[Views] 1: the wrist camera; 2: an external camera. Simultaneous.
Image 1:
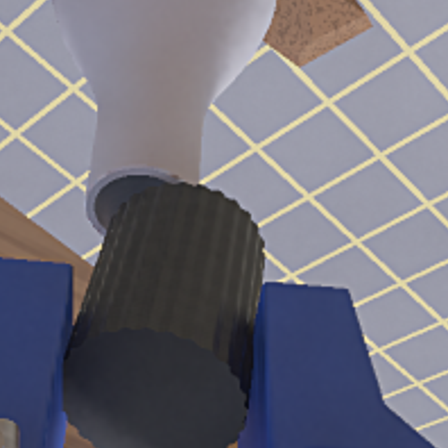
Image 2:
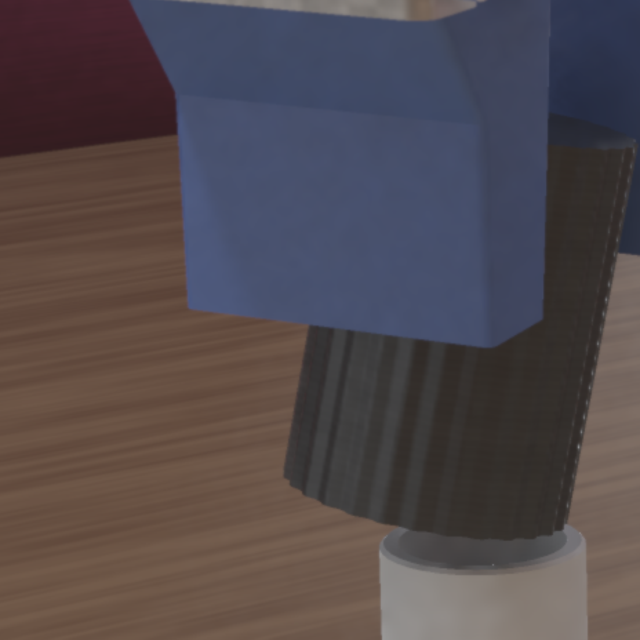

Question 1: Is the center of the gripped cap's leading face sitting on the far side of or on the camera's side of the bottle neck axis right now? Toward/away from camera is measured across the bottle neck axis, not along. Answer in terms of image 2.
camera's side
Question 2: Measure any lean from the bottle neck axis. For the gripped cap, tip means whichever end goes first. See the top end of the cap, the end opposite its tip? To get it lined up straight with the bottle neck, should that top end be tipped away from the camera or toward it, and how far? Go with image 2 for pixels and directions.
Toward the camera, 1.9 degrees.
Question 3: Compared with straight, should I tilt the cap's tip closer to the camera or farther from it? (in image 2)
Farther from the camera.
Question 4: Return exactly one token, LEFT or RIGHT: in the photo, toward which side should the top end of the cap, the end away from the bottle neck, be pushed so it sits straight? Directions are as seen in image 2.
LEFT
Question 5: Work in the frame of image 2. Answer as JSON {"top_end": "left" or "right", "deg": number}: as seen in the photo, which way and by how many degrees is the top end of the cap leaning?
{"top_end": "right", "deg": 11.4}
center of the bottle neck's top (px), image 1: [140, 210]
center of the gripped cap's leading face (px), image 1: [184, 250]
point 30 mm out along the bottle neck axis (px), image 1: [119, 418]
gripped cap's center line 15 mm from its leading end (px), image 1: [165, 332]
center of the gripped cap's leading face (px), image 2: [425, 495]
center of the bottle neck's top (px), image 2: [482, 540]
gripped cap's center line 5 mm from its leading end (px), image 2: [438, 422]
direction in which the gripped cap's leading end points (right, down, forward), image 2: [-0.18, 0.98, 0.12]
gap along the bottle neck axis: 4 mm
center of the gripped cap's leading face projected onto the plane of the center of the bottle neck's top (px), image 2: [426, 561]
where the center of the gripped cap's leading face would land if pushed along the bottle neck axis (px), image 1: [185, 223]
